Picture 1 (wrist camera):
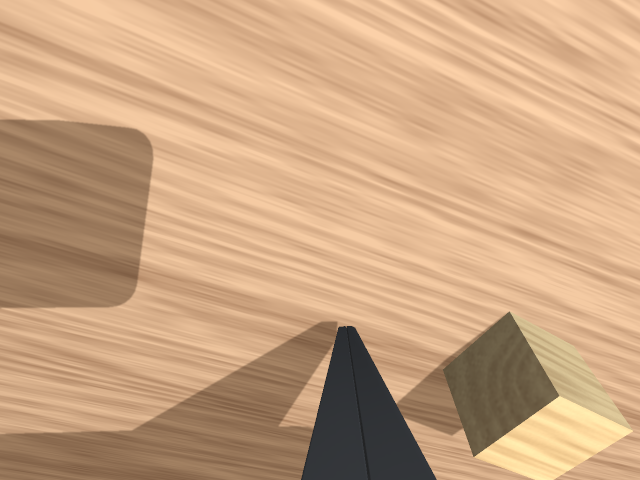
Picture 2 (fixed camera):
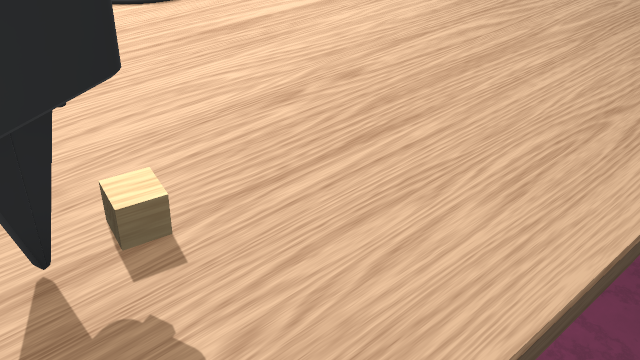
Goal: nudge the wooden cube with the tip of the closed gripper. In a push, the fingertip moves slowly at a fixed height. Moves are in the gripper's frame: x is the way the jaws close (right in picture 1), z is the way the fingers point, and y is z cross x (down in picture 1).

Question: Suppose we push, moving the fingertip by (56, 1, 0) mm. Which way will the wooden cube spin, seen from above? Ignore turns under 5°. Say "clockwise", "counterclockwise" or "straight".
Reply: clockwise

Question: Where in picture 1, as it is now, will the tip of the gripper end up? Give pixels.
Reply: (547, 335)

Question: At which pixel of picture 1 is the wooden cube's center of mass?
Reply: (527, 397)

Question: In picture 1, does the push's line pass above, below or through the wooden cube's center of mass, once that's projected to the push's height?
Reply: Above it

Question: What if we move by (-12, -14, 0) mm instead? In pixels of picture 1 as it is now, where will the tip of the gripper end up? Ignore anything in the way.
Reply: (300, 295)

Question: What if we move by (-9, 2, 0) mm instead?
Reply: (311, 340)

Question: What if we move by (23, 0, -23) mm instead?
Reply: (456, 405)
